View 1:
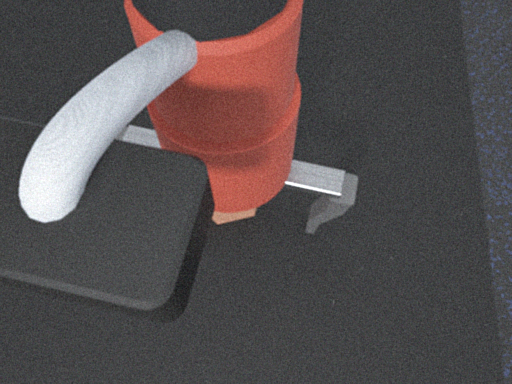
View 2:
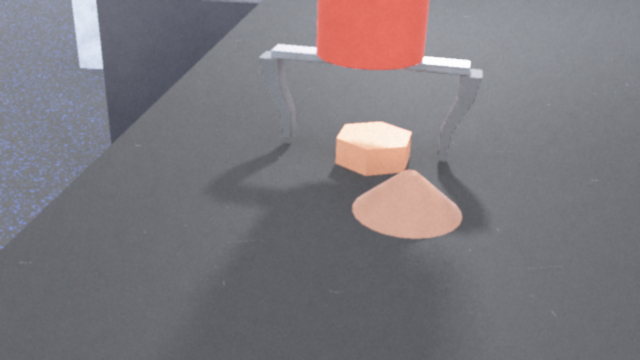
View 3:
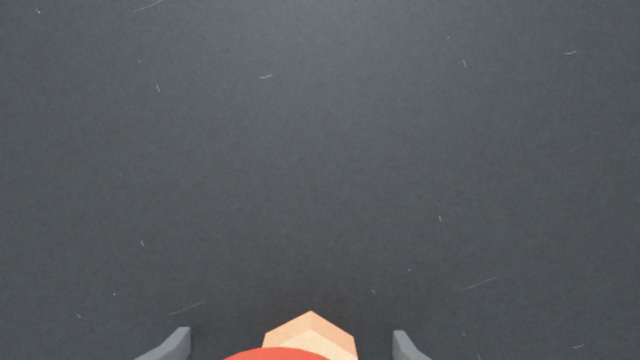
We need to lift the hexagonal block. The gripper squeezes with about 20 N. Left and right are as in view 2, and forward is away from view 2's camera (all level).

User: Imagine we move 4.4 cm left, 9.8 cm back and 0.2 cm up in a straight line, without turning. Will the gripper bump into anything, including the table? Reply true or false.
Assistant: true
